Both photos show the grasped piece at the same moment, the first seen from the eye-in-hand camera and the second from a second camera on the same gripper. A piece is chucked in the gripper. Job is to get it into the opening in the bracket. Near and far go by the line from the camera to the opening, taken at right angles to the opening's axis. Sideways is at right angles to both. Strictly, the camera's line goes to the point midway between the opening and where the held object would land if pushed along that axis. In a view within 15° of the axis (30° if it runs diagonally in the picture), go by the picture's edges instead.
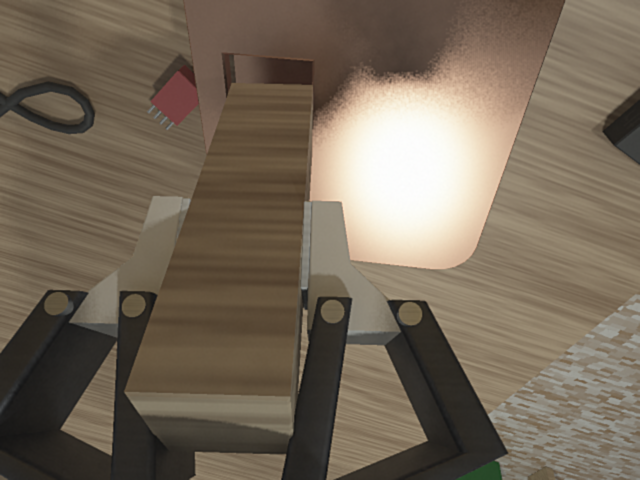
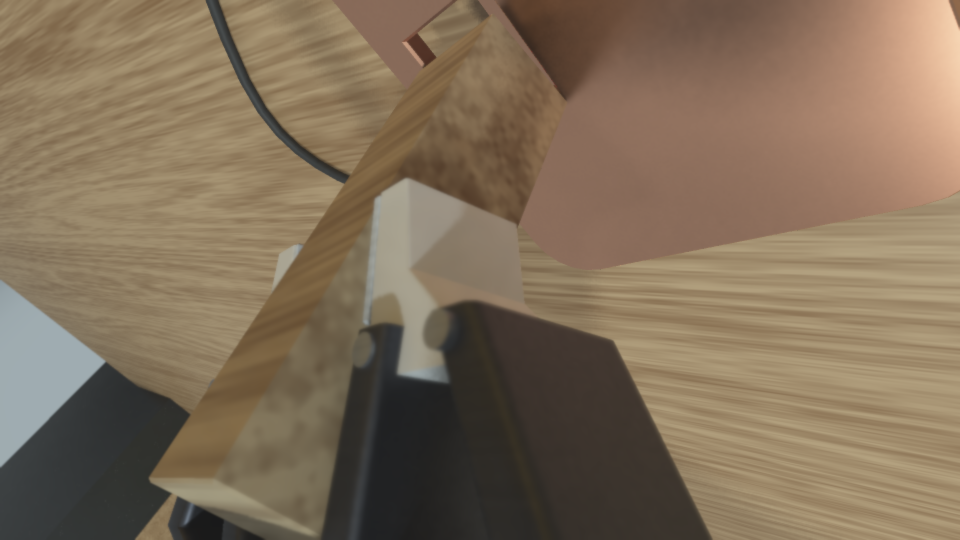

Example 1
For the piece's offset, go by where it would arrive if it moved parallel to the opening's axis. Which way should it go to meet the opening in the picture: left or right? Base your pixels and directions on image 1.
Left
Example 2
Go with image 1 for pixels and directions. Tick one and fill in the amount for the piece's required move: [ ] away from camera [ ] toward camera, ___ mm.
Toward camera, 3 mm
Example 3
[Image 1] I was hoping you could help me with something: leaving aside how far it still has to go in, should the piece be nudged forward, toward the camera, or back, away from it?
forward
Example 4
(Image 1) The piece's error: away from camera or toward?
Away from the camera.
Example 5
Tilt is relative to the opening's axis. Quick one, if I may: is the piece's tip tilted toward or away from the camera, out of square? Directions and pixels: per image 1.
Toward
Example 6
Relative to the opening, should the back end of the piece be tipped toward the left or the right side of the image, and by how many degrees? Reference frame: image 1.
Toward the left side, 8 degrees
